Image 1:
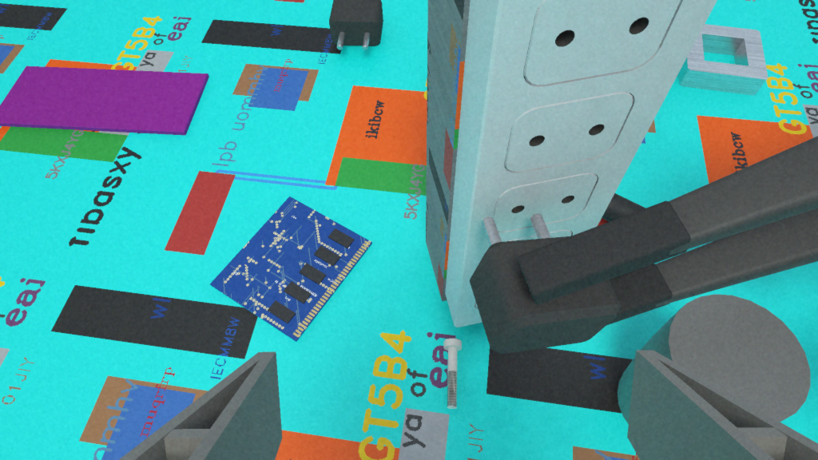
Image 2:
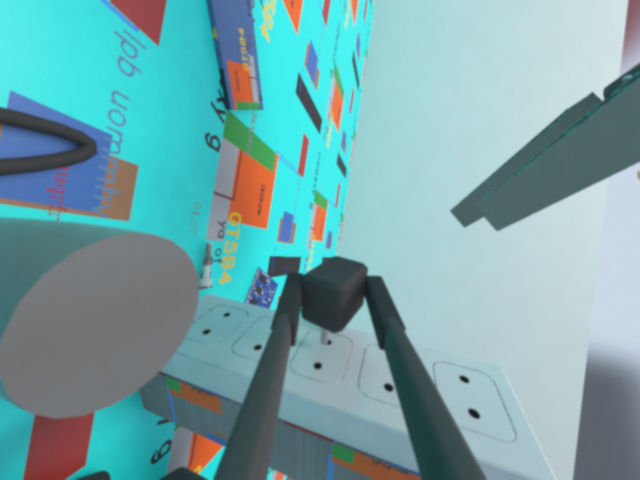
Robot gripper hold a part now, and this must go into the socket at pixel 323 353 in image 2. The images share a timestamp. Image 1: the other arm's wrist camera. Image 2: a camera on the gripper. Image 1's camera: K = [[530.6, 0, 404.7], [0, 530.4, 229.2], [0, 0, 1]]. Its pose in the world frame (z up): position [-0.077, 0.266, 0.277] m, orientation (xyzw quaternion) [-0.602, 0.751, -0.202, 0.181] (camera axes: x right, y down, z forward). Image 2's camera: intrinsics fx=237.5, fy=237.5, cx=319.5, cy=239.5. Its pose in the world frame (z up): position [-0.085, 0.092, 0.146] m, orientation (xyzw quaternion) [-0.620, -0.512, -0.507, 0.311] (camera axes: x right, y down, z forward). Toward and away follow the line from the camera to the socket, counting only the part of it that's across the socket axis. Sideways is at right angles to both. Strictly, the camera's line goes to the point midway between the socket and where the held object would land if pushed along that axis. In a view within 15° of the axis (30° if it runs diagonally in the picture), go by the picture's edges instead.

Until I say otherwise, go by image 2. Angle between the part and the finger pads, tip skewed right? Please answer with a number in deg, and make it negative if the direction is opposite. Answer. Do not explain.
-2
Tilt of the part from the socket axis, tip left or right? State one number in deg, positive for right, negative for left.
-1
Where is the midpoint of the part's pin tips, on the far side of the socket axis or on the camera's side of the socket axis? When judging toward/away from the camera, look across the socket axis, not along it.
Far side
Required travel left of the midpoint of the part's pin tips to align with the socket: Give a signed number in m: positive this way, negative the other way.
0.0044
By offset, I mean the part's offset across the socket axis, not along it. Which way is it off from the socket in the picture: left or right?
Right
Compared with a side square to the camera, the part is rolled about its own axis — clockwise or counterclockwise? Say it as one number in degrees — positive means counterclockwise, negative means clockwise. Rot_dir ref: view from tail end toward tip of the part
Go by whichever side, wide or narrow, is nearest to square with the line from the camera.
-25
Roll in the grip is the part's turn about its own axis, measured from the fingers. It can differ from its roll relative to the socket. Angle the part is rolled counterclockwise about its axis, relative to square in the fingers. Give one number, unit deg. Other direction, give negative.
-30
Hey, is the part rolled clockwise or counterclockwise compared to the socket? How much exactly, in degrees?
Clockwise, 13°
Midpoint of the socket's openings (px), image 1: (543, 204)
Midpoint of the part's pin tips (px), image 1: (511, 217)
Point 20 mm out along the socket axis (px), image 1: (563, 251)
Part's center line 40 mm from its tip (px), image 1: (551, 320)
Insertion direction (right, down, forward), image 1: [-0.21, -0.83, 0.52]
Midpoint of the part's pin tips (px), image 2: (331, 333)
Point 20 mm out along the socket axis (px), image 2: (324, 324)
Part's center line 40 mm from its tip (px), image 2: (336, 275)
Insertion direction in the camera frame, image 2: [-0.04, 0.95, 0.31]
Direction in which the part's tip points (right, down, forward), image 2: [-0.06, 0.95, 0.32]
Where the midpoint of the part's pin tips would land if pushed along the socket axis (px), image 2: (331, 338)
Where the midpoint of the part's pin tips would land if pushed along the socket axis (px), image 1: (508, 209)
